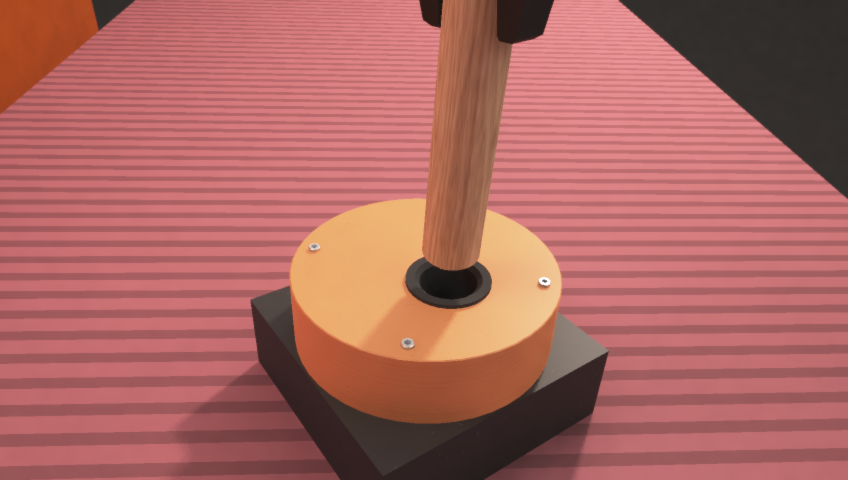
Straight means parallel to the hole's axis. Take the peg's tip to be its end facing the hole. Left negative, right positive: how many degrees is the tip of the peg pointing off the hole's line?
-2°

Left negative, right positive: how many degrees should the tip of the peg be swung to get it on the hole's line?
2°

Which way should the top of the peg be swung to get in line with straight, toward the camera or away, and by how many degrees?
Away from the camera, 5°
